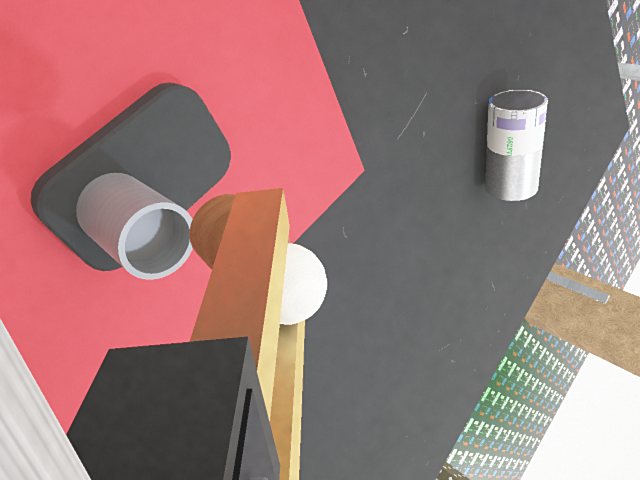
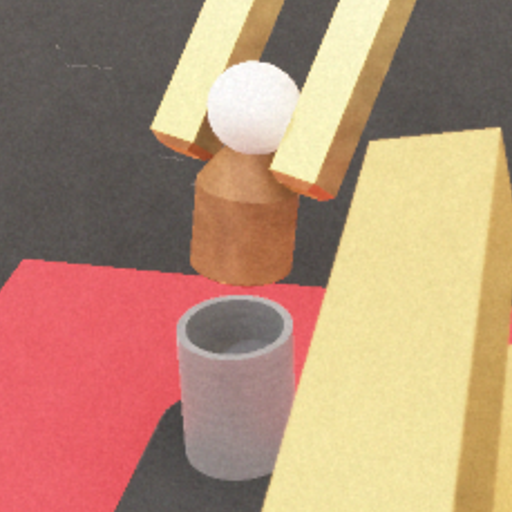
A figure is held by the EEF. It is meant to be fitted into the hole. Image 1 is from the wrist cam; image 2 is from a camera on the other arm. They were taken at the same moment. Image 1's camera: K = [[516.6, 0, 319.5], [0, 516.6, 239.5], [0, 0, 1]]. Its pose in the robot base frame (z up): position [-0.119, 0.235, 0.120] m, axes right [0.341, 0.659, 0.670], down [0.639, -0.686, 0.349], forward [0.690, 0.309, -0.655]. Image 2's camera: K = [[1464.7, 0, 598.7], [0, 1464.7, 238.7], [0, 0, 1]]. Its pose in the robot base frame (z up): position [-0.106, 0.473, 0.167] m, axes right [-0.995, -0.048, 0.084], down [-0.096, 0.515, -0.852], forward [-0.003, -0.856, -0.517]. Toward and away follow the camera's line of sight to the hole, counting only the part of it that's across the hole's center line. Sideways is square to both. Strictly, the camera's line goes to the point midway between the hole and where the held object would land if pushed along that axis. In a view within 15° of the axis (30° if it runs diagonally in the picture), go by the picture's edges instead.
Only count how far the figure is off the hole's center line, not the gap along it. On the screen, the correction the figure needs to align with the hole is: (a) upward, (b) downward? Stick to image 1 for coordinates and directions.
(b) downward

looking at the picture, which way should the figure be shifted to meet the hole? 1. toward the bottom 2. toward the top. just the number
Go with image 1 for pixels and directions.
1

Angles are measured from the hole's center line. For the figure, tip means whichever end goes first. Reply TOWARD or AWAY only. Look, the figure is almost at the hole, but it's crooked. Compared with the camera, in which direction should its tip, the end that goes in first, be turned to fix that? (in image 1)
TOWARD

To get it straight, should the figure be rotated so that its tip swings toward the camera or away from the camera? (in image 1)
Toward the camera

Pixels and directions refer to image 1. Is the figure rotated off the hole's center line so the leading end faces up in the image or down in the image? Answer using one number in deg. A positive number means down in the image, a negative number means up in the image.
-6

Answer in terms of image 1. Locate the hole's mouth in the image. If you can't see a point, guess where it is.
(158, 241)

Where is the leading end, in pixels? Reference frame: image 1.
(224, 228)

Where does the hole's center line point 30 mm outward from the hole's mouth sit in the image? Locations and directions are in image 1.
(221, 289)

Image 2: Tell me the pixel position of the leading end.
(241, 265)

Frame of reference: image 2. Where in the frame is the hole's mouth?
(235, 326)

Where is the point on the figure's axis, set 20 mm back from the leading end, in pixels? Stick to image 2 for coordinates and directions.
(250, 160)

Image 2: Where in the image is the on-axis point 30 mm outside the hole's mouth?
(227, 188)

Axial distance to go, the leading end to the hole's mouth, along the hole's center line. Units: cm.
2.10 cm

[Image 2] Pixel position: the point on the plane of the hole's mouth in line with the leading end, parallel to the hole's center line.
(246, 362)

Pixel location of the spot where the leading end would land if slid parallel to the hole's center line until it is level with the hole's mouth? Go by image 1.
(179, 201)

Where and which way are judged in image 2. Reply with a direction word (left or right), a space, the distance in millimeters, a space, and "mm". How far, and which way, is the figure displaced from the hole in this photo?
right 1.6 mm

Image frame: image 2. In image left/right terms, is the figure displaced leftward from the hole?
No

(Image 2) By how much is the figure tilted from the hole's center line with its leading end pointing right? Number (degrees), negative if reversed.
-7
